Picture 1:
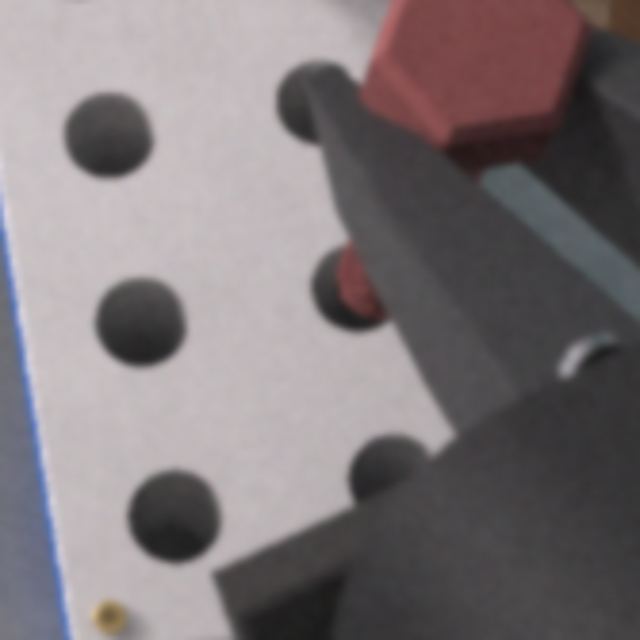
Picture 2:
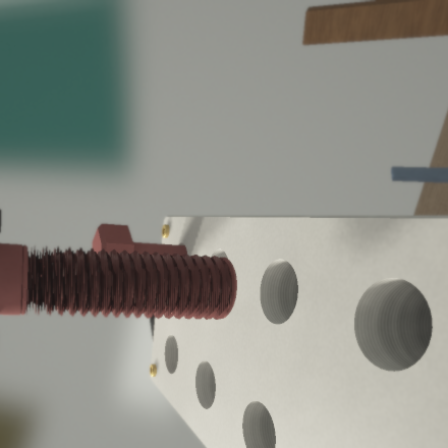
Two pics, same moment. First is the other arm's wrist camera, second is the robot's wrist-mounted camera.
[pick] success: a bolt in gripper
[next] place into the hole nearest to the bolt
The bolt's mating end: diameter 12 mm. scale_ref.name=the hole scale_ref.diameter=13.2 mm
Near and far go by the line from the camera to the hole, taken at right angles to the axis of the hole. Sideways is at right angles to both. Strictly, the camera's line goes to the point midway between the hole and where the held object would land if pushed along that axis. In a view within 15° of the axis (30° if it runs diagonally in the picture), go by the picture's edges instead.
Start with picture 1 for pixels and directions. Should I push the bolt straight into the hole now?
No. Shift the bolt 2 mm to the left and 2 mm further from the camera. Then slide it straight in.
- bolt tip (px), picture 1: (381, 278)
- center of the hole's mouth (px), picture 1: (357, 287)
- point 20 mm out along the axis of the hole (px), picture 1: (376, 239)
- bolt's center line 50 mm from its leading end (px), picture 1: (446, 125)
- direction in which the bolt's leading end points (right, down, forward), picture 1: [-0.02, 0.19, 0.98]
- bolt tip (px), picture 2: (222, 288)
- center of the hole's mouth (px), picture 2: (277, 291)
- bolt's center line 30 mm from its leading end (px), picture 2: (60, 281)
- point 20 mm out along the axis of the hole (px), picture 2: (185, 288)
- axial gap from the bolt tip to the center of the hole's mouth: 14 mm
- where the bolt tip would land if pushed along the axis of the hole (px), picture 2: (288, 290)
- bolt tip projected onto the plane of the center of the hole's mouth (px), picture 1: (367, 310)

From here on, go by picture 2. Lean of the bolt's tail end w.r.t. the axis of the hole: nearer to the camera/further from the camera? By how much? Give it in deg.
further, 0.1°

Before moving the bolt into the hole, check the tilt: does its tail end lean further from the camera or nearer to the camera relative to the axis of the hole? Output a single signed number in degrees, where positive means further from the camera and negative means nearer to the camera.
0.1
